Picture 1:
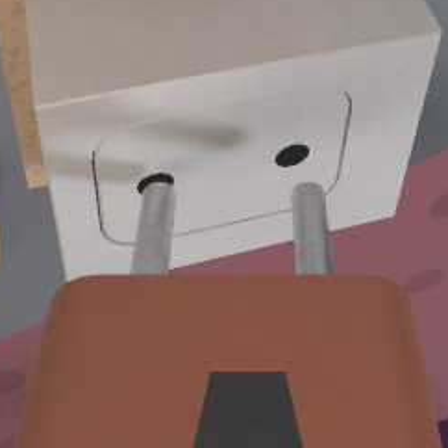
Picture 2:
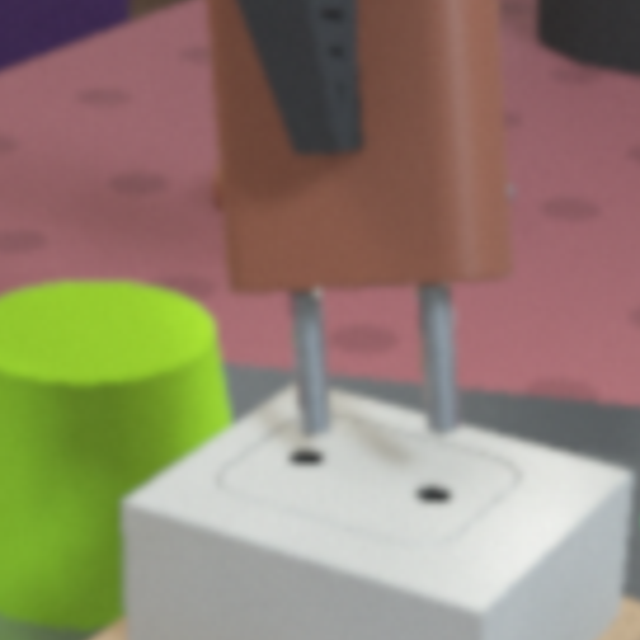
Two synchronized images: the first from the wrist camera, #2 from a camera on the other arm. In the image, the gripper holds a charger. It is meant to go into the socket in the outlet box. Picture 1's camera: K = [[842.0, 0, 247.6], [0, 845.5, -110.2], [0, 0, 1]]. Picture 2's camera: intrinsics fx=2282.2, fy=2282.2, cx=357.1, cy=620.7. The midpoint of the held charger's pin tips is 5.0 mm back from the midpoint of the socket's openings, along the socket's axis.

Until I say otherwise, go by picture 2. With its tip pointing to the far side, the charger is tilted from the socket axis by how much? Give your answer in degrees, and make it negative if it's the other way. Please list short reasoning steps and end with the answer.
If it were straight, the charger would be seen about 64° from end-on
It's seen about 85° from end-on
Its tail end leans 85 - 64 = 21° to the far side, so its tip points to the near side
Answer: -21

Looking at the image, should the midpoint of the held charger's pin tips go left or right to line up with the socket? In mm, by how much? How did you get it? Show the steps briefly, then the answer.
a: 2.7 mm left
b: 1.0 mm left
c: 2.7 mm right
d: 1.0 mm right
Tip at (378, 434), socket at (369, 476)
Gap along the axis ≈ 5.0 mm
Pushed straight in, it lands at (377, 468)
Its miss has a component of 8.0 px right
Scale that way ≈ 7.7 px/mm
Offset = 8.0 / 7.7 = 1.0 mm
Answer: b

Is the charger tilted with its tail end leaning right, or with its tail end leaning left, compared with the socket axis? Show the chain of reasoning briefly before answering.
Tip at (378, 434)
30 mm back along its center line: (362, 198)
If it were straight, that would be at (386, 213)
The difference has a component of 24.5 px left
At about 8.02 px/mm, that's 24.5 / 8.02 = 3.1 mm
Its tail end leans asin(3.1 / 30) = 6° that way, so its tip points right
Answer: left
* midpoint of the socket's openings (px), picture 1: (225, 169)
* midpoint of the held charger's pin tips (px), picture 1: (233, 192)
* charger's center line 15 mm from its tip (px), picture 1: (231, 288)
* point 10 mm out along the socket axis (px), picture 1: (244, 237)
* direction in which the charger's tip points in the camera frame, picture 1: [0.00, -0.38, 0.92]
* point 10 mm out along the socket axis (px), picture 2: (371, 406)
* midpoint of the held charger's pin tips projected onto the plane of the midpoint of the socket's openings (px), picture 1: (224, 159)

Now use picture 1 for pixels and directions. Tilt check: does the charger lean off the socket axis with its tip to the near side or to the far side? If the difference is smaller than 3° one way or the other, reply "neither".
far side

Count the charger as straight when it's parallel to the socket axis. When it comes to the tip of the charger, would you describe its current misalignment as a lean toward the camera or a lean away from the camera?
Away
